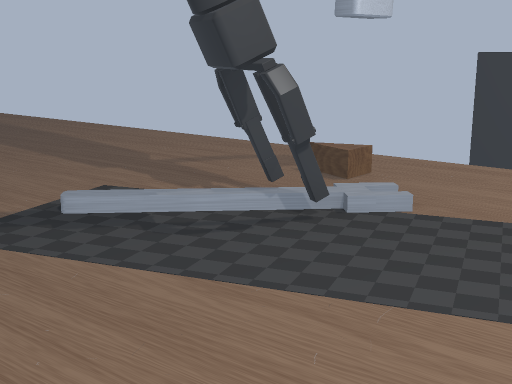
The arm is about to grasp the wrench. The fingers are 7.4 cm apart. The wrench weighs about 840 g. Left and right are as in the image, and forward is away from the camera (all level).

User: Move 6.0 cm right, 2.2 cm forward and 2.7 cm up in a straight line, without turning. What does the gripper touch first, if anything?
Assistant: Nothing
